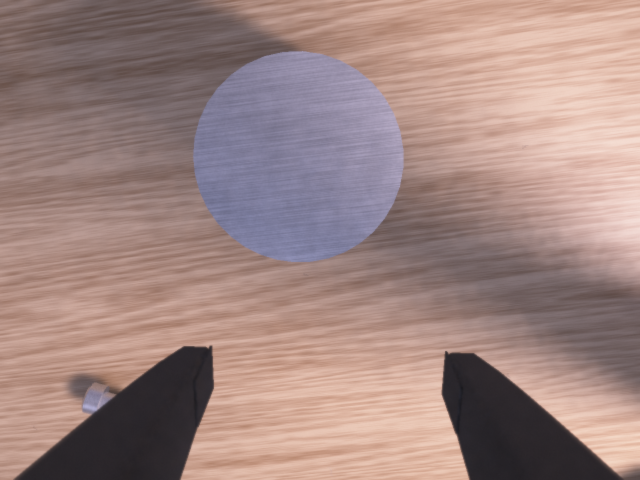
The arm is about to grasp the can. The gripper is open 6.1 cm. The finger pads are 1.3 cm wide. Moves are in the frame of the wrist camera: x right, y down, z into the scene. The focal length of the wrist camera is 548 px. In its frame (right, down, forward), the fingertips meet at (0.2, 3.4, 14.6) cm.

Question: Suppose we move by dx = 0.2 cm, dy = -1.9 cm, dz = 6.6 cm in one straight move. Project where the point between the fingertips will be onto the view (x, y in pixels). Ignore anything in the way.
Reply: (329, 281)

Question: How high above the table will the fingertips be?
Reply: 10.4 cm

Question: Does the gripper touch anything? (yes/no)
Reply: no

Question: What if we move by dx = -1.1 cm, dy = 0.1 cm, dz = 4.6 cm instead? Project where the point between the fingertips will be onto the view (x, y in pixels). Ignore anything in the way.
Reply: (293, 342)

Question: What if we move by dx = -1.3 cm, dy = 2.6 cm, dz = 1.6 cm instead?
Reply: (281, 443)
